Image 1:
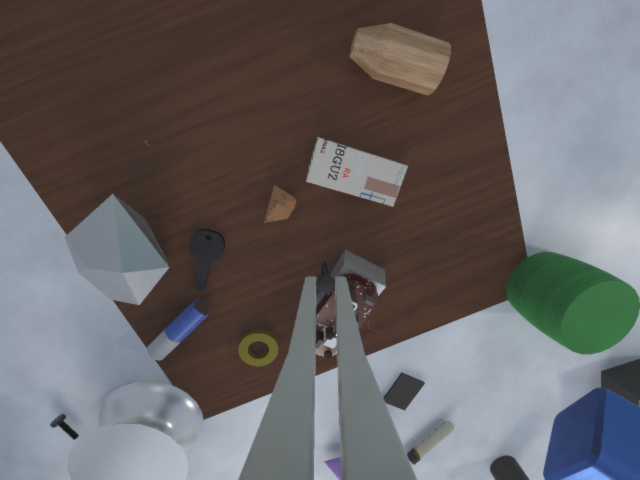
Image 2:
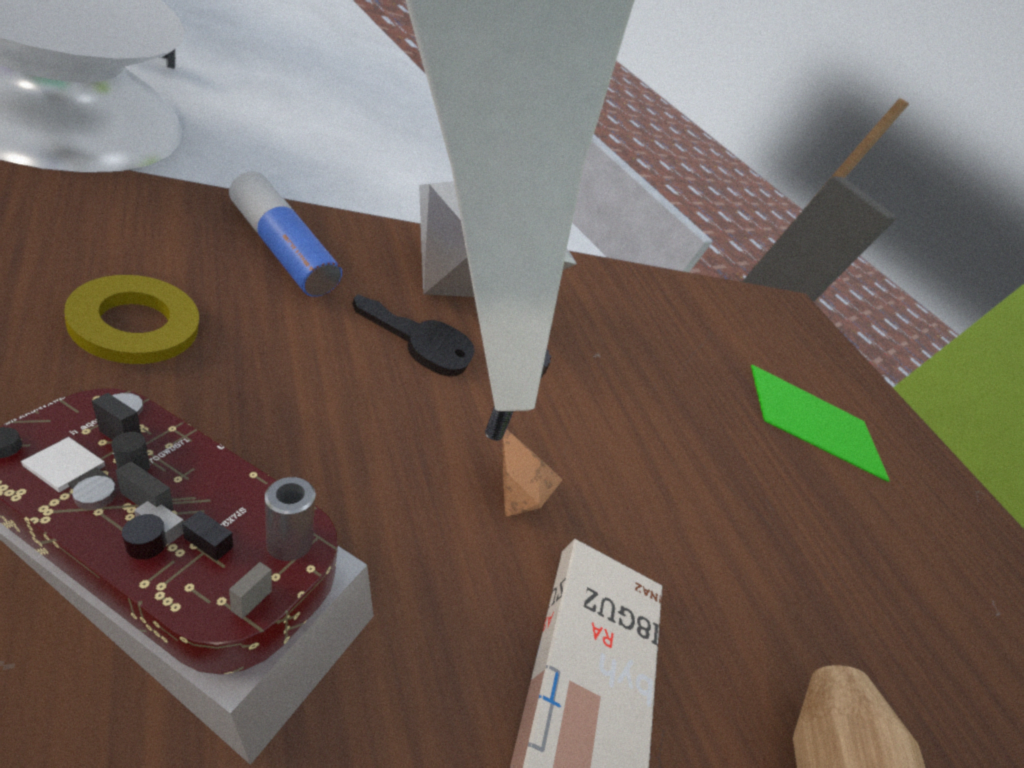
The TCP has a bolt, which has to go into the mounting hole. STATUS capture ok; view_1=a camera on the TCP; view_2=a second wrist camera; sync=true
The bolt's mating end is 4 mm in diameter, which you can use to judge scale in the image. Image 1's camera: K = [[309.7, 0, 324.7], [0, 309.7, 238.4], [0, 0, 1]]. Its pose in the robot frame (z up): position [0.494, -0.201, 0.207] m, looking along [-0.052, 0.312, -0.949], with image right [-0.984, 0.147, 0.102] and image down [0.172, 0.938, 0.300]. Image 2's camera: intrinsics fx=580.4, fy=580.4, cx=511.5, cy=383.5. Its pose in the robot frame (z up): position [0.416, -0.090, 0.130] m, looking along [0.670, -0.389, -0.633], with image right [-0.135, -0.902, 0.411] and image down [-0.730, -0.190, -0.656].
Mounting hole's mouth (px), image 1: (351, 306)
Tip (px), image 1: (325, 264)
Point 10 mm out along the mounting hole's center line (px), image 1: (352, 318)
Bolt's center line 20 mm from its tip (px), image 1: (325, 284)
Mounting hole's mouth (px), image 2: (290, 493)
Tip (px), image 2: (494, 434)
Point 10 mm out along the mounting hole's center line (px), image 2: (290, 453)
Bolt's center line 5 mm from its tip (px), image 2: (500, 416)
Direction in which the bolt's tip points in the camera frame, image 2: [-0.29, 0.75, 0.60]
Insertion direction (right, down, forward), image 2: [-0.24, 0.77, 0.60]
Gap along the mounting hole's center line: 5.9 mm
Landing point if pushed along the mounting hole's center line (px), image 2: (487, 454)
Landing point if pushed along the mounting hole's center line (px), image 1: (325, 258)
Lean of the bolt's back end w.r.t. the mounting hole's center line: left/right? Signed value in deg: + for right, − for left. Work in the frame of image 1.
1
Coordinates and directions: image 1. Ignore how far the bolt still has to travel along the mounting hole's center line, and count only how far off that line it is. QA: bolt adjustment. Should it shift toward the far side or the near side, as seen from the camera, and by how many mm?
Far side, 36.4 mm
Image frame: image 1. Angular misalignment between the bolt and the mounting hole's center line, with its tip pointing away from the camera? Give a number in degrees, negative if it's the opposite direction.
3
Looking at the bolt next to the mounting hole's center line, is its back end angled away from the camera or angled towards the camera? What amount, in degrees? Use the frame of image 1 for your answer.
Towards, 3°
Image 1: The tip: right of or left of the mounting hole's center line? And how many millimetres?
Left, 13.8 mm
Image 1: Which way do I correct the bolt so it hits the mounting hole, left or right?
right
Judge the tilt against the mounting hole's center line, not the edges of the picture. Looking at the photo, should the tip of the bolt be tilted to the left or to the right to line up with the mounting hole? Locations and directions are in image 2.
To the right.
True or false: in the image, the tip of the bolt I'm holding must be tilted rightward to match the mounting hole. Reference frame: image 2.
True
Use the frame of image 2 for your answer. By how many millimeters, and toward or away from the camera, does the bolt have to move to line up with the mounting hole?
16.9 mm toward the camera.
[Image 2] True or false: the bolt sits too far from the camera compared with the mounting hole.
True
